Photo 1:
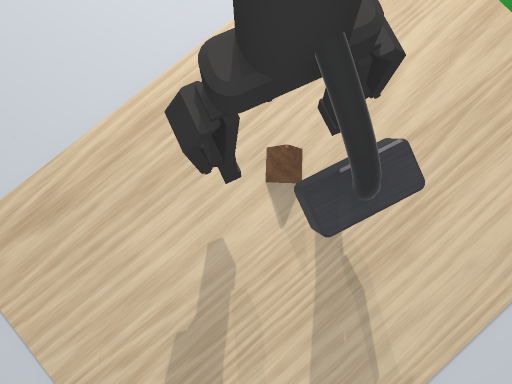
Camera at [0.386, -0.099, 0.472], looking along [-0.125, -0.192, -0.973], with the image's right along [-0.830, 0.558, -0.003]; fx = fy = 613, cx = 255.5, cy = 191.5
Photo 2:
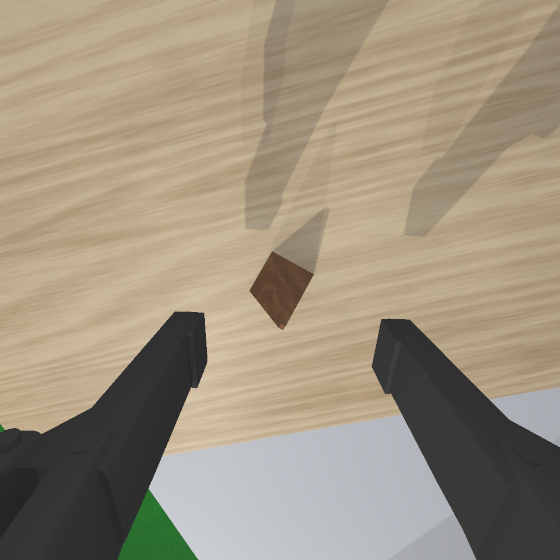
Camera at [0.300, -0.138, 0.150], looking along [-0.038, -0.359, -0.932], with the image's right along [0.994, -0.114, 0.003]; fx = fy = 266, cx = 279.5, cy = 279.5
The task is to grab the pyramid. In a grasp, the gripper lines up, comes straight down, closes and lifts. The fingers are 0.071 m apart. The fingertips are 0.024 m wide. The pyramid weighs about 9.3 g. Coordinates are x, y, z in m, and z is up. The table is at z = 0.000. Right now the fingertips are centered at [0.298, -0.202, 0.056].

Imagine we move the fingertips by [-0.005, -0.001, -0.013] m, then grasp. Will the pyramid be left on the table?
No.
